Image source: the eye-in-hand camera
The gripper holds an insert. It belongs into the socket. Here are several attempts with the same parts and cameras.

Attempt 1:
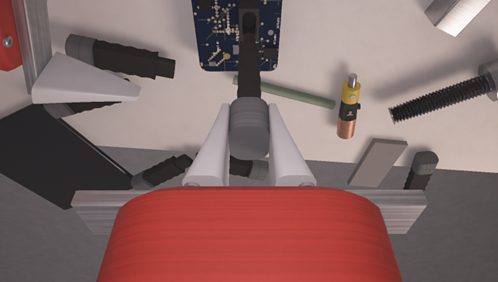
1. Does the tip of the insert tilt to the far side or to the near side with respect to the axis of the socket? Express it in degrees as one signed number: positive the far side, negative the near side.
0
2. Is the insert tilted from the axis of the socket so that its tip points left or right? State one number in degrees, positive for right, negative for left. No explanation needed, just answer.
0
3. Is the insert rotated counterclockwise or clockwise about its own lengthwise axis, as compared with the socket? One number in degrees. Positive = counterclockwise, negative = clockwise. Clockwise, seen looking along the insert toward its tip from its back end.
0
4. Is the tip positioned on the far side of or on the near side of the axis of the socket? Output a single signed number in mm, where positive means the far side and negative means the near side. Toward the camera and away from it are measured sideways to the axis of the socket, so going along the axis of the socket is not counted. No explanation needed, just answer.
0.0
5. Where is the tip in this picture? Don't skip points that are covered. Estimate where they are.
[249, 45]
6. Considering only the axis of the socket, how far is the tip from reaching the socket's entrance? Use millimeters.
22.0 mm

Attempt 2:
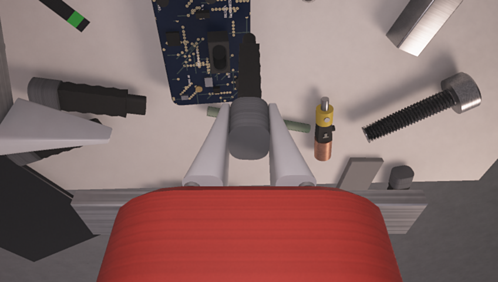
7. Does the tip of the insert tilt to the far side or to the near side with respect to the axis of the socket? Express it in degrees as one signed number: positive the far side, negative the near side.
-3
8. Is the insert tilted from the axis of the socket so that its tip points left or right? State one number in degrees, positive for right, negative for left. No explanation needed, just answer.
7
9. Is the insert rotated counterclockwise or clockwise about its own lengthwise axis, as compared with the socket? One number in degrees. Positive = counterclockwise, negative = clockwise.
-1
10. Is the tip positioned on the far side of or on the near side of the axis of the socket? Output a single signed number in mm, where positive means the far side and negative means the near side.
-10.5
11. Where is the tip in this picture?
[249, 45]
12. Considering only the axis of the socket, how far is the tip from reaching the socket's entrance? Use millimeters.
9.7 mm

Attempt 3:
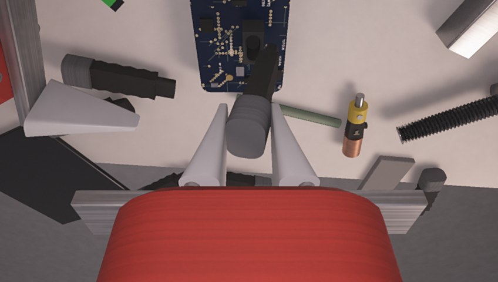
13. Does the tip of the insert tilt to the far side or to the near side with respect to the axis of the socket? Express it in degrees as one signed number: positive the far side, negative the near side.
7
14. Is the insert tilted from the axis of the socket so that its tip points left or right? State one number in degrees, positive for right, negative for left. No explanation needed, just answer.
11
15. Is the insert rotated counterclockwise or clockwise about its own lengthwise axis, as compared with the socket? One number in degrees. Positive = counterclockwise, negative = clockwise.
0
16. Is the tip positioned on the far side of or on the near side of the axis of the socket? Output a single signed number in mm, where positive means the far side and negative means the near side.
2.0
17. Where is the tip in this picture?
[271, 55]
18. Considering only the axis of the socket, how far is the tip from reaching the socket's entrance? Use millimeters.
4.5 mm
